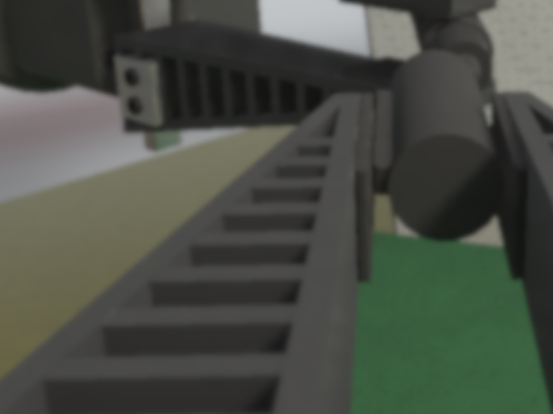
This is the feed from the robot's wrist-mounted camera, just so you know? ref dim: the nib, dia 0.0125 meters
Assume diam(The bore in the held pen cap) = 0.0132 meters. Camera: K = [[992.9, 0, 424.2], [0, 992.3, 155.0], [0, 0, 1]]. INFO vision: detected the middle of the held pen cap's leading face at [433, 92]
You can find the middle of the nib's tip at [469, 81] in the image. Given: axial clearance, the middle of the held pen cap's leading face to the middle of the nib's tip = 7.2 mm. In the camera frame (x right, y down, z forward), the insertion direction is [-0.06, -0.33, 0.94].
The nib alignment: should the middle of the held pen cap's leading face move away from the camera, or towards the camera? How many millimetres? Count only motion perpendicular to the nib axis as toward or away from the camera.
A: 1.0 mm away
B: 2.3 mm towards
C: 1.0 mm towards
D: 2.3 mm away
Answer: D

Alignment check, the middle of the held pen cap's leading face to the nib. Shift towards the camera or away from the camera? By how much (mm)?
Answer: 2.3 mm away

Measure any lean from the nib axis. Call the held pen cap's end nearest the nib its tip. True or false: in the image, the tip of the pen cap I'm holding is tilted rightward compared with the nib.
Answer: True

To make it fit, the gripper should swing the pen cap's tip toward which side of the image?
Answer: Left

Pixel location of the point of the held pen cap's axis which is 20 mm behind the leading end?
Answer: [438, 128]

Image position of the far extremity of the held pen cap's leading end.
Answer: [447, 131]

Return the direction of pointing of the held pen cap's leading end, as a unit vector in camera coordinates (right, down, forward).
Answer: [-0.03, -0.35, 0.94]

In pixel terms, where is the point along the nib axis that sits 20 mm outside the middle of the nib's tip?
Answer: [482, 112]

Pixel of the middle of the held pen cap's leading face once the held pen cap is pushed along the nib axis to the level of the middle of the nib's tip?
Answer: [431, 82]

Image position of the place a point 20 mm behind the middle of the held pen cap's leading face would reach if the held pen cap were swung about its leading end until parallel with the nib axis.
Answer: [442, 125]
